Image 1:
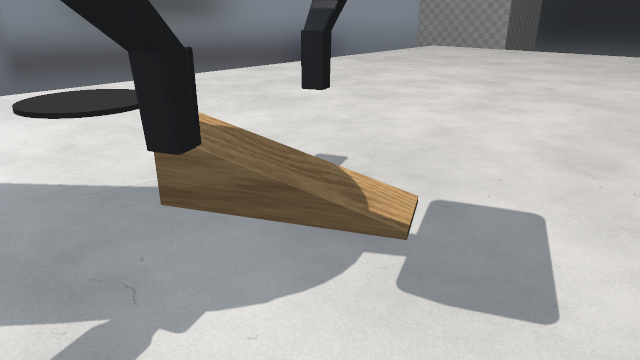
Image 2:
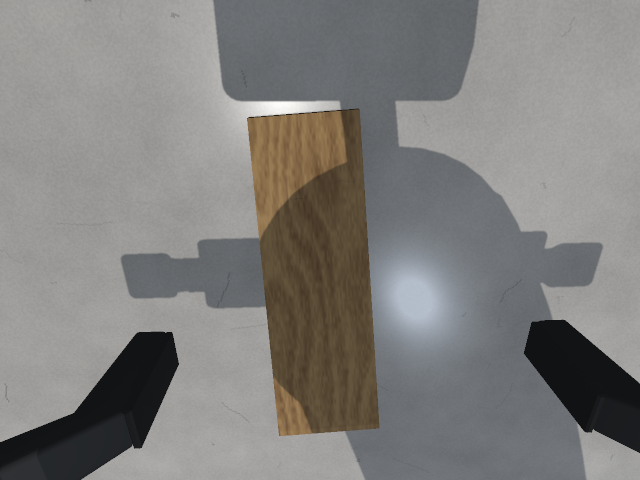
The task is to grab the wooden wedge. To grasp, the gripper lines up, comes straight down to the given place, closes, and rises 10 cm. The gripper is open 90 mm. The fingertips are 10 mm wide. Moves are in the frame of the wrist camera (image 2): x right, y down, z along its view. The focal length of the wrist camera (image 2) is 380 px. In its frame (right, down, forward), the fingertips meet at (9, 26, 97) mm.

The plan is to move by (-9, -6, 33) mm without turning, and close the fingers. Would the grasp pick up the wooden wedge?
Yes.
